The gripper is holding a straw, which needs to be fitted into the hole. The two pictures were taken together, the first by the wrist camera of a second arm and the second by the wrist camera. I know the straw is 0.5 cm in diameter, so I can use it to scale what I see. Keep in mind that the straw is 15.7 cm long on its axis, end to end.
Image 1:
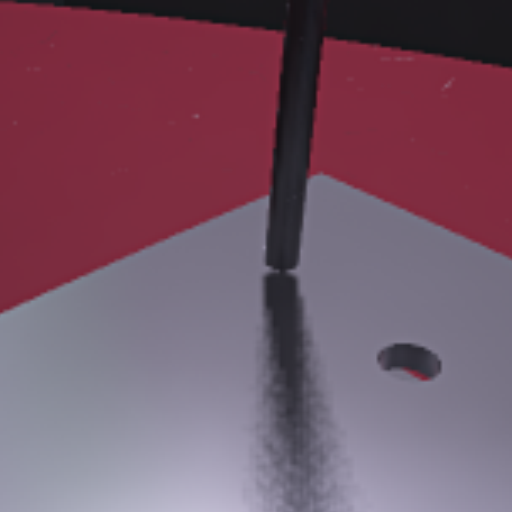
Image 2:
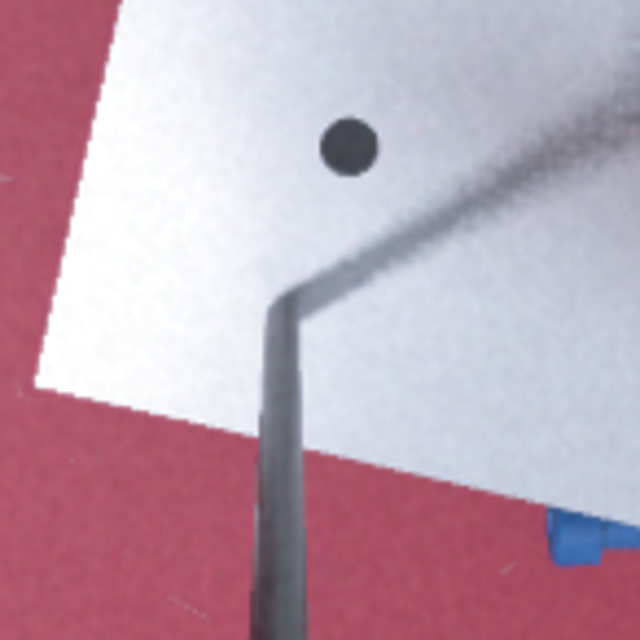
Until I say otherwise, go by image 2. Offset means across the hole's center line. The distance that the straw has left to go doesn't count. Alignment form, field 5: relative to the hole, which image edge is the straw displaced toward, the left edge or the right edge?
Left edge
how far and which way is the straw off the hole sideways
10 mm left
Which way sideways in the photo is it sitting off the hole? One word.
left
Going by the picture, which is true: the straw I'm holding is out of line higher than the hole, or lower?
lower
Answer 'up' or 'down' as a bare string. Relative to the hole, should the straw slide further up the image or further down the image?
up
